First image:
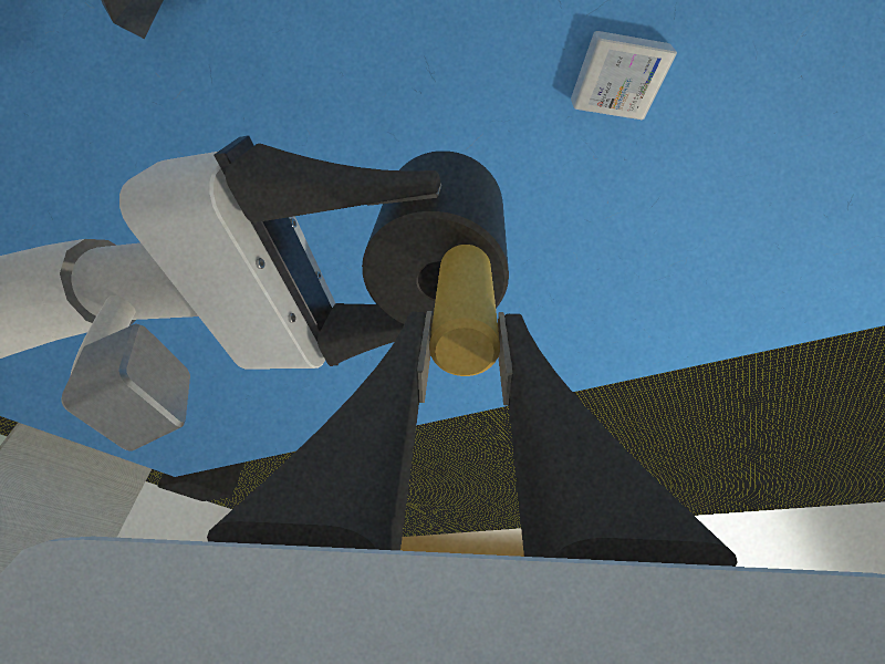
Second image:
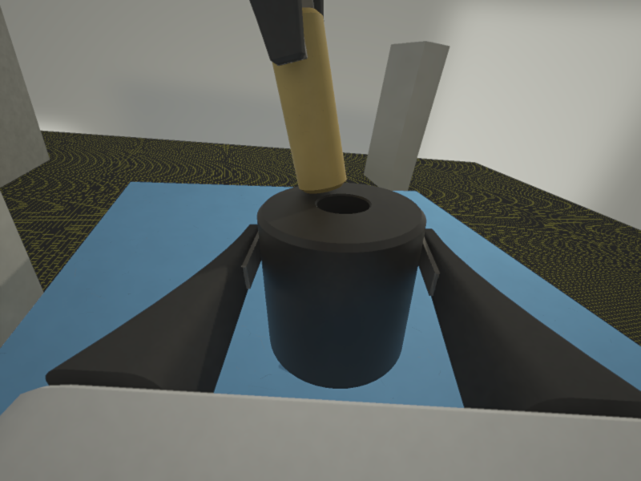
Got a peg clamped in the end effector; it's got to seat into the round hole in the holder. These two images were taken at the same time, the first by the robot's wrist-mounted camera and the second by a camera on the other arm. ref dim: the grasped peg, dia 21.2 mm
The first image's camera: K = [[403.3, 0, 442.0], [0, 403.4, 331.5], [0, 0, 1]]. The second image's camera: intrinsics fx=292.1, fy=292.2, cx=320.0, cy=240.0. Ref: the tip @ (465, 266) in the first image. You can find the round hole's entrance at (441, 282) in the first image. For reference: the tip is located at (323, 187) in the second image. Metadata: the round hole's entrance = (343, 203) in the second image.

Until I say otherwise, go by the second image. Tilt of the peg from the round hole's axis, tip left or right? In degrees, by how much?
11° right
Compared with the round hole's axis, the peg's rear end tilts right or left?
left
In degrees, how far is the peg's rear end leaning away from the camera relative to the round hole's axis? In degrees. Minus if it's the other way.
3
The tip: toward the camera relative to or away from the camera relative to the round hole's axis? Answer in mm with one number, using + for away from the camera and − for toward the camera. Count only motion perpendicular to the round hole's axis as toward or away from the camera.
12.2
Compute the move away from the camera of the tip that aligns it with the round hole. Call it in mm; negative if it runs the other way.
-12.2
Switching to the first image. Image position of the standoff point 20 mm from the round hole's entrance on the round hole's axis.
(438, 312)
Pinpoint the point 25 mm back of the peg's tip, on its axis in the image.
(465, 293)
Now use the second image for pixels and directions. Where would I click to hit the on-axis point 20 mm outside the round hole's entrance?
(345, 152)
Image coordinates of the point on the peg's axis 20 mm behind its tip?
(314, 140)
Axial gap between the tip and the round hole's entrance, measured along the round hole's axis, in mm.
2.5 mm
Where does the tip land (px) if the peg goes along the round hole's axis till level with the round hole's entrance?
(323, 192)
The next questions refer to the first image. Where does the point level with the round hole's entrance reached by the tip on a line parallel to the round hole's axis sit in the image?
(465, 263)
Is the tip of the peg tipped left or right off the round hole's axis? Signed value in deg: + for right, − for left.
0
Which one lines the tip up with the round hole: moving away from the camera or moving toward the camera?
away
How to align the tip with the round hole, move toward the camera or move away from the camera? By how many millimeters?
11.4 mm away
